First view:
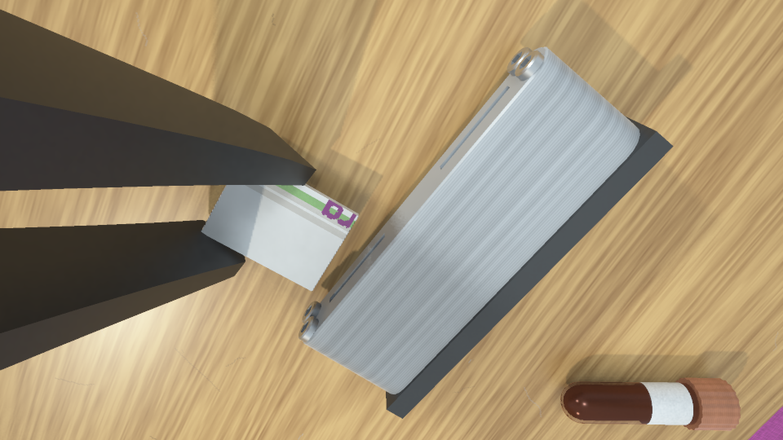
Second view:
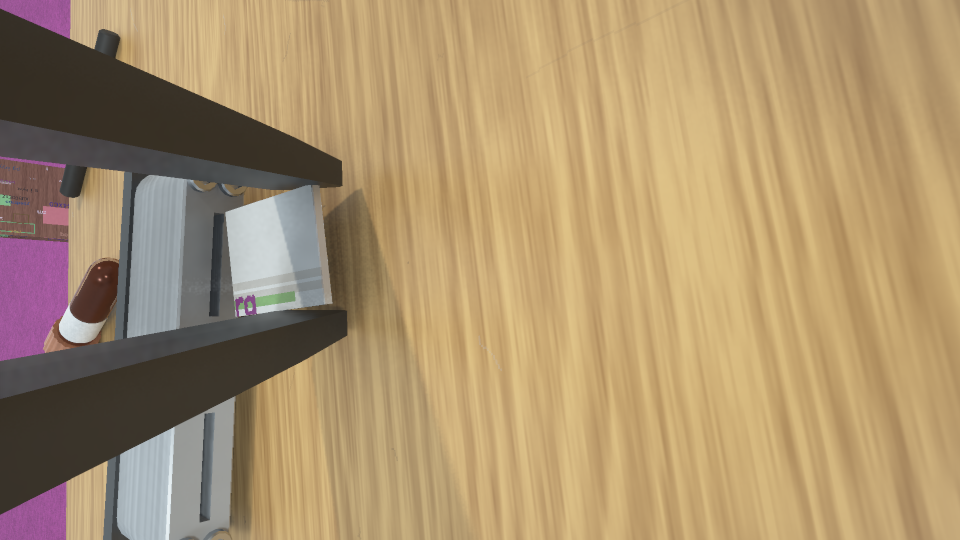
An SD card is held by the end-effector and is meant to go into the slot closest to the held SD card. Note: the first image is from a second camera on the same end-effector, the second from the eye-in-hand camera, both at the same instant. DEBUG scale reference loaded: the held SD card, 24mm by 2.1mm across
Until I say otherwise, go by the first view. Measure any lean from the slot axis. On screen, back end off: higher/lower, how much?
Lower, 4°

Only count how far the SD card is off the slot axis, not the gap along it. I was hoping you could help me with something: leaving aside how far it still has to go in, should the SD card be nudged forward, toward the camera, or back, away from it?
forward

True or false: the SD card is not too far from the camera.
False

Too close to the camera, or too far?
Too far.

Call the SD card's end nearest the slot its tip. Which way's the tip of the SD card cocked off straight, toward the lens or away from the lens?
Toward
